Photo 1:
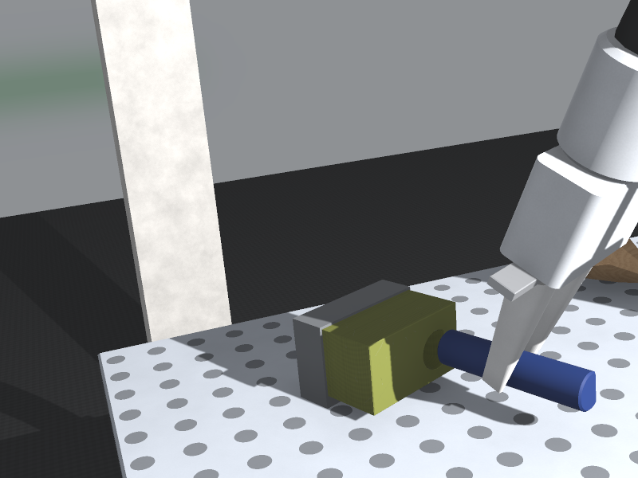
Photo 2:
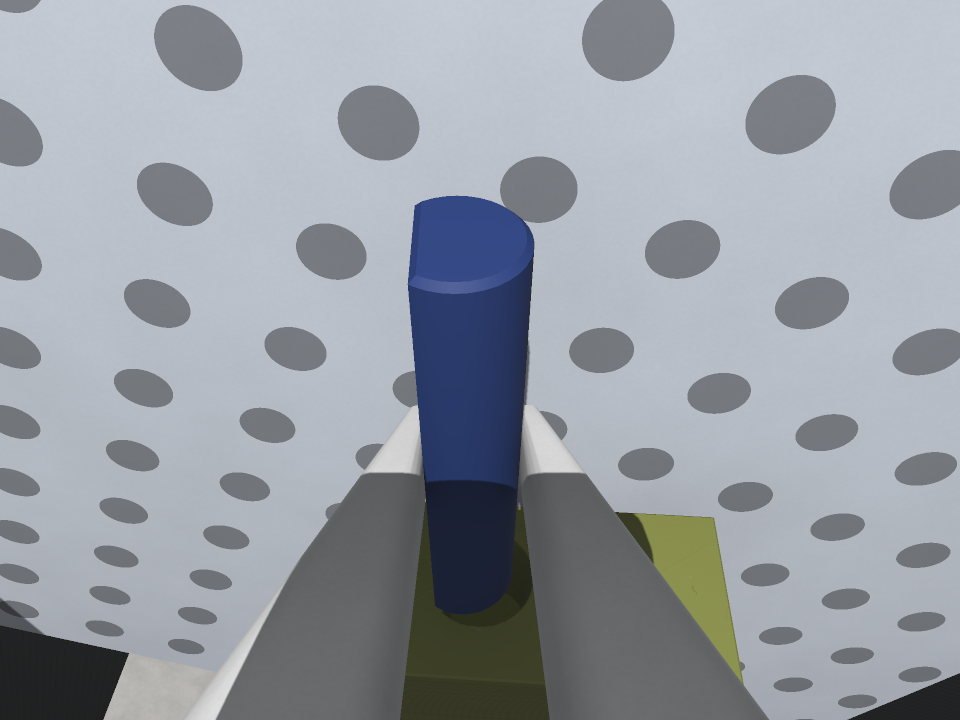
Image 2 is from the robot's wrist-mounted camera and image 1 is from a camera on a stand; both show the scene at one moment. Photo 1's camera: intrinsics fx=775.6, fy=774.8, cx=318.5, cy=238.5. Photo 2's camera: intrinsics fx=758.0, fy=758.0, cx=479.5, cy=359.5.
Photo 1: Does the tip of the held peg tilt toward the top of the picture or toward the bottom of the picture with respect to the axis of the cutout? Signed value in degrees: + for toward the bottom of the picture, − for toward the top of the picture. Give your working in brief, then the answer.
Tip at (447, 346)
50 mm back along its center line: (511, 366)
If it were straight, that would be at (511, 366)
The difference has a component of 0.0 px toward the bottom of the picture
At about 1.6 px/mm, that's 0.0 / 1.6 = 0.0 mm
Its tail end leans asin(0.0 / 50) = 0° that way
=> 0

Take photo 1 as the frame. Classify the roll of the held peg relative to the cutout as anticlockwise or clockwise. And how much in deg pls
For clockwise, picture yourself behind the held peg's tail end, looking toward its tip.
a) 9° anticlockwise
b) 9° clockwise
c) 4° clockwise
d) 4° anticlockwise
d

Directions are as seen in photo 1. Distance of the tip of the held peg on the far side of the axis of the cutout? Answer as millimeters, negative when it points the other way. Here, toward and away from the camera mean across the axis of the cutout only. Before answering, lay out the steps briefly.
Photo 1: tip at (447, 346), cutout at (436, 349)
Photo 2: tip at (463, 570), cutout at (480, 574)
Let g be the gap along the axis, d the offset away from photo 1's camera, and s the offset downward in photo 1
s ≈ -4.3 mm
In photo 1 it looks 6.3 mm out along the axis: 0.82 g + 0.58 d = 6.3
In photo 2 it looks -4.0 mm across the axis (right is positive): -0.82 d + 0.57 s = -4.0
Solving: g = 6.3 mm, d = 1.9 mm
=> +1.9

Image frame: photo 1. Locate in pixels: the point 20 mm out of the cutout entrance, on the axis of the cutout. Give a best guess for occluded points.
(460, 357)

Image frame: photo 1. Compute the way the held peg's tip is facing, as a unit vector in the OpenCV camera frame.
[-0.68, -0.15, 0.72]

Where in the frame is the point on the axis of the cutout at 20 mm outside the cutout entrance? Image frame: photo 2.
(480, 533)

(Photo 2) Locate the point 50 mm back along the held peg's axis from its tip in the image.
(461, 449)

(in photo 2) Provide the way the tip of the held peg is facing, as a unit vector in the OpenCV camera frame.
[0.00, 0.70, 0.72]

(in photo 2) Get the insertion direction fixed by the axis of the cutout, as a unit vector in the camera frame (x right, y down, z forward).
[0.00, 0.70, 0.72]

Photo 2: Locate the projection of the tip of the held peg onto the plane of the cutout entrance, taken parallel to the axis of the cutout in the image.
(464, 583)

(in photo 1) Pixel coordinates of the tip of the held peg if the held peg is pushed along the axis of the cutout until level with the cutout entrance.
(440, 344)
